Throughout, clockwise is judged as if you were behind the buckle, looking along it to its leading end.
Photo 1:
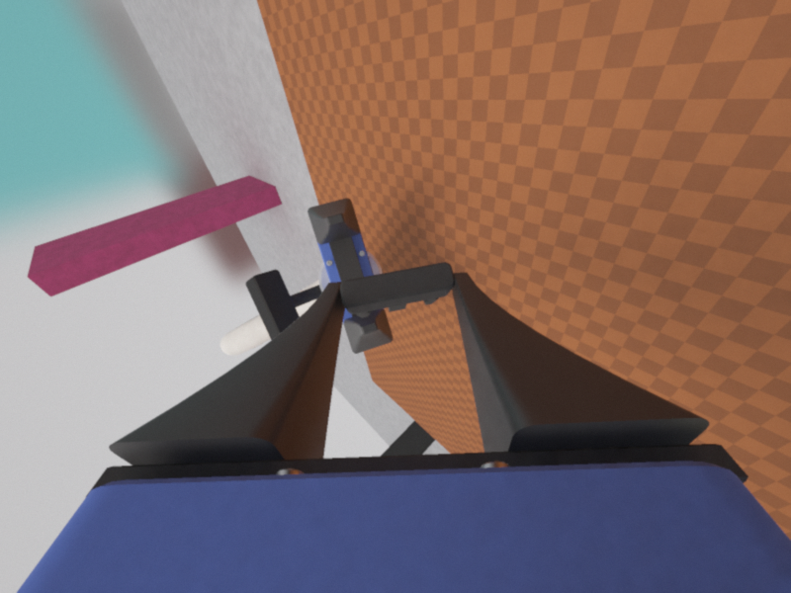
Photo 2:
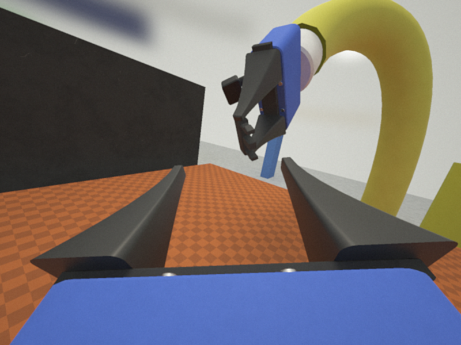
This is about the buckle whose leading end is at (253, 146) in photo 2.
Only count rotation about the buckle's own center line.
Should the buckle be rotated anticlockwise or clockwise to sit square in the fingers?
clockwise

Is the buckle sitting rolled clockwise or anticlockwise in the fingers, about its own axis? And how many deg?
9° anticlockwise

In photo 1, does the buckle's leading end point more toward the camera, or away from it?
away
